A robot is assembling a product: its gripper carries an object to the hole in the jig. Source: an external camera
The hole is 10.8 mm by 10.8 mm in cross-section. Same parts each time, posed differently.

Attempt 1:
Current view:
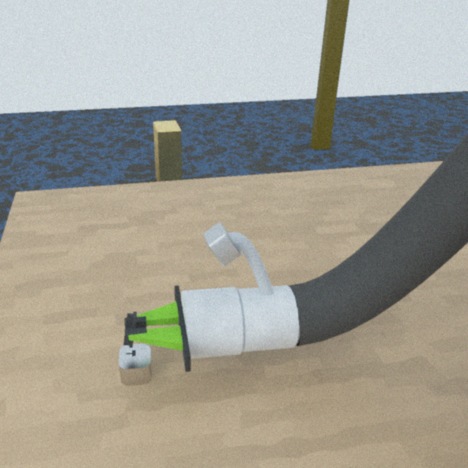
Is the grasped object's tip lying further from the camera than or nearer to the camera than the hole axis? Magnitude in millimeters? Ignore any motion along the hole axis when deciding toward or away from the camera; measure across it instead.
nearer, 2.2 mm

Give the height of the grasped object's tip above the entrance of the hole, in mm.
14.0 mm

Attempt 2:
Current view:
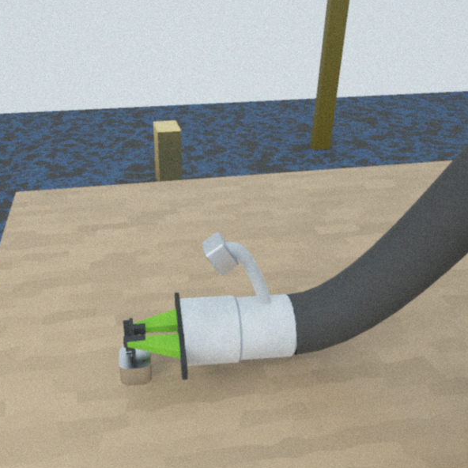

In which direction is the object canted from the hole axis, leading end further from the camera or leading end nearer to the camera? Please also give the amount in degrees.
0°

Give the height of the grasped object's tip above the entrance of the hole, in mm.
3.1 mm

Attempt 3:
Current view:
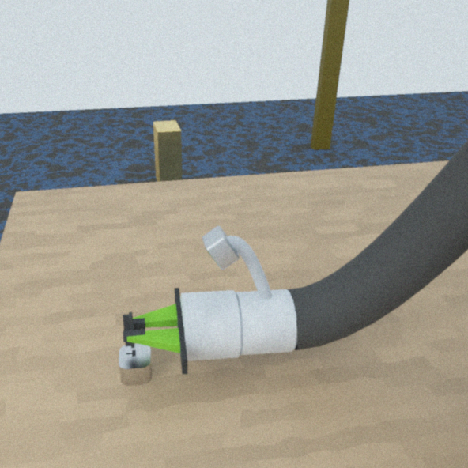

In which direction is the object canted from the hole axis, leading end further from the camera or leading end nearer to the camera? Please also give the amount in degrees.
0°

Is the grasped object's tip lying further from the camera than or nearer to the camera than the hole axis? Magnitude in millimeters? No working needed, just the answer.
0.0 mm

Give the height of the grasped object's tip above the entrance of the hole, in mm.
10.9 mm

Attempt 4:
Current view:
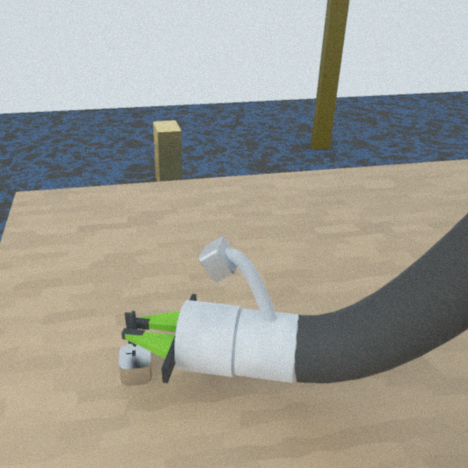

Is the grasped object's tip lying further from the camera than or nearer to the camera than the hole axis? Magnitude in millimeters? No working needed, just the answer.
further, 2.8 mm

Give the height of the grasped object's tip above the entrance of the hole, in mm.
11.0 mm
